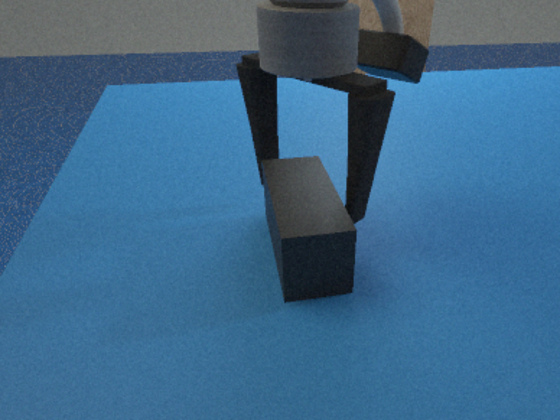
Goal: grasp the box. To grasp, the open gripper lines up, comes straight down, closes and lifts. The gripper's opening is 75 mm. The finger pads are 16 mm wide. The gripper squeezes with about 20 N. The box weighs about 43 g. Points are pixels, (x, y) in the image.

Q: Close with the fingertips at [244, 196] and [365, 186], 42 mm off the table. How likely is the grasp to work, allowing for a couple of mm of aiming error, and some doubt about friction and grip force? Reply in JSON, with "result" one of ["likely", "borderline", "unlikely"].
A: {"result": "borderline"}
